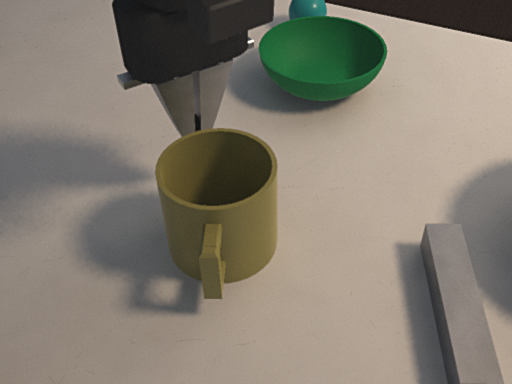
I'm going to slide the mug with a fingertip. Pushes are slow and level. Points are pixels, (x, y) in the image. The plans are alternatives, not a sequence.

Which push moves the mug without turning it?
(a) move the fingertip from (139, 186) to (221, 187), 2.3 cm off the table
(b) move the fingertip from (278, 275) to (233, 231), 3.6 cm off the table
(b)
